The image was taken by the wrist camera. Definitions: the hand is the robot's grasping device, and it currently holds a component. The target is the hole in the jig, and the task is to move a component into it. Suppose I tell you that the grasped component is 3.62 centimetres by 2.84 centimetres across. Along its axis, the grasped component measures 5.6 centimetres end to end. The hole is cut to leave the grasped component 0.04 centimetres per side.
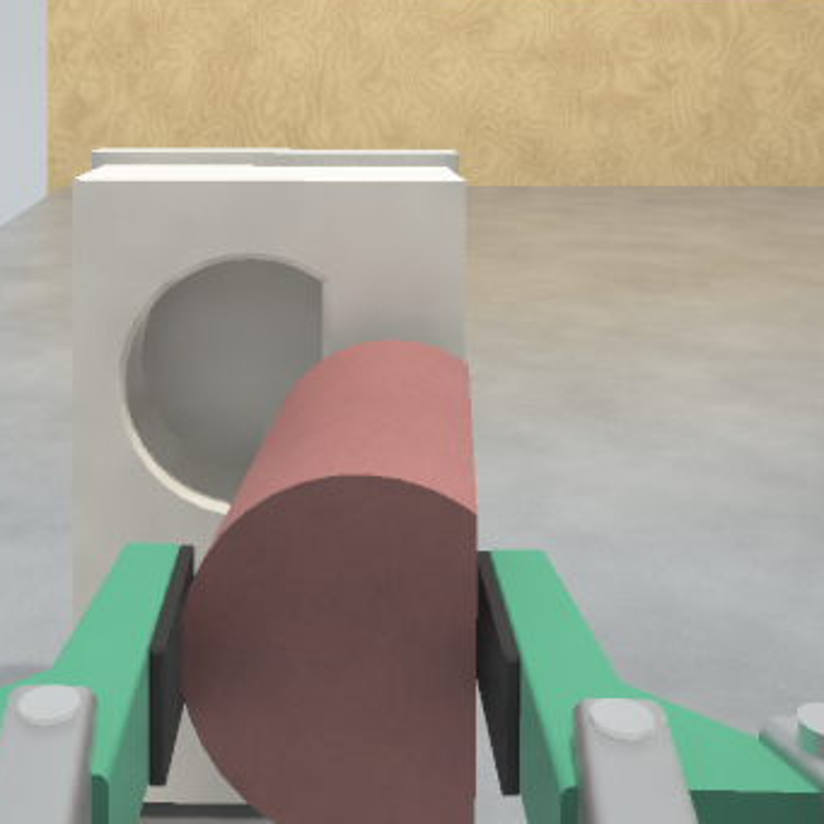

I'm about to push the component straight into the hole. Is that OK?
No. Swing the component's tail end 7° right, pivoting on its tip. Shift the component 20.8 mm left and 10.1 mm towards the camera. Then push it straight in.
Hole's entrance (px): [249, 385]
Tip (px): [394, 466]
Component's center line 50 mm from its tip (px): [369, 636]
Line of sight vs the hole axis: 16°
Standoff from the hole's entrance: 5.9 mm
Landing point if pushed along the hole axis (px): [391, 452]
